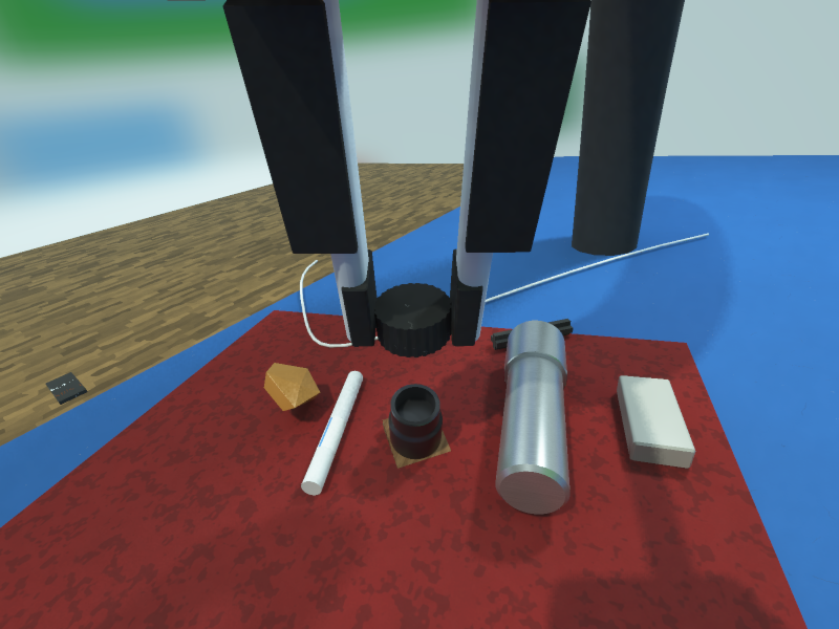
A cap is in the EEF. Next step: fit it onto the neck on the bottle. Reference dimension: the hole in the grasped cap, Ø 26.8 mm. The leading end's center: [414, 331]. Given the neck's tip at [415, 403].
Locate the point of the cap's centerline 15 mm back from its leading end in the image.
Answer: [412, 304]
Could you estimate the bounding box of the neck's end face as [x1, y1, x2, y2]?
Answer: [391, 384, 439, 424]
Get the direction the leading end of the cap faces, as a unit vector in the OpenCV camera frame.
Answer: [0.05, 0.78, 0.62]
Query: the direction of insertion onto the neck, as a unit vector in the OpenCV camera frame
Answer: [0.01, 0.71, 0.70]
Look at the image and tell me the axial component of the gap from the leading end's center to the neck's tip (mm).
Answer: 43.5 mm
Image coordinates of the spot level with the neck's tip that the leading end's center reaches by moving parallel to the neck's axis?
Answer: [415, 389]
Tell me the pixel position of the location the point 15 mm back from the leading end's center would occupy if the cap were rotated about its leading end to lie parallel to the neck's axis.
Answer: [413, 307]
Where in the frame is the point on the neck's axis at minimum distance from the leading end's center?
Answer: [414, 346]
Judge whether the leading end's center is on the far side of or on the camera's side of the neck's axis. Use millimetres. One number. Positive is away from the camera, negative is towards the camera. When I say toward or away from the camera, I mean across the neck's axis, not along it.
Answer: 8.5
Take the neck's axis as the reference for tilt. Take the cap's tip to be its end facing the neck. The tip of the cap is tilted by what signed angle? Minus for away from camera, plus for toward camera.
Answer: +6°
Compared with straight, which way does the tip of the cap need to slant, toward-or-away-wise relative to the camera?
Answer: Away from the camera
